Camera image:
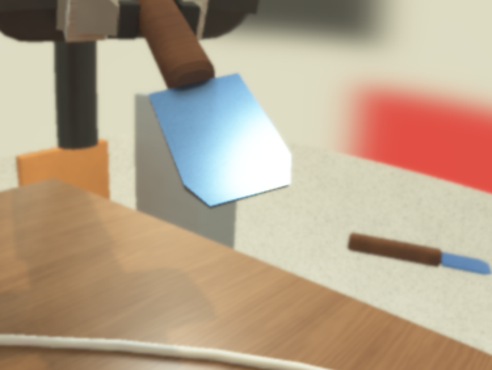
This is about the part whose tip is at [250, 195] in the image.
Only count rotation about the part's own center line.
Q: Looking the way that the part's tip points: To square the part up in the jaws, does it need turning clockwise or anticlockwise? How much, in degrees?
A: 15.9 degrees anticlockwise
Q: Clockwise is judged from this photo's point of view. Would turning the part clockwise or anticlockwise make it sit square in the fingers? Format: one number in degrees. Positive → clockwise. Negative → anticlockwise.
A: +15.9
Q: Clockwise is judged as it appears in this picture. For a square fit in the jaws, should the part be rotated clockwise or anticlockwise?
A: clockwise
